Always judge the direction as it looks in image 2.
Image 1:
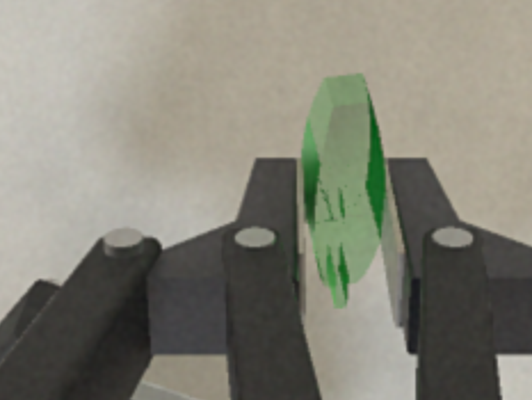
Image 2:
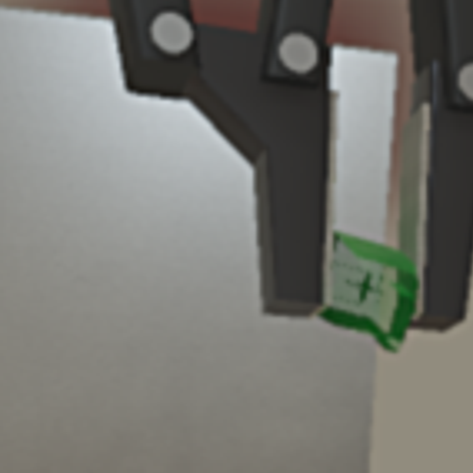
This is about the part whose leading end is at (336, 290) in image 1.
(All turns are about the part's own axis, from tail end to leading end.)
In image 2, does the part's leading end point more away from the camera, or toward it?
toward

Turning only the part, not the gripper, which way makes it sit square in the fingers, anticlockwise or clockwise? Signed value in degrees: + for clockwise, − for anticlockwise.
-10

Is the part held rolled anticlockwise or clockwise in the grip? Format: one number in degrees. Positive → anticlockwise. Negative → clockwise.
-10
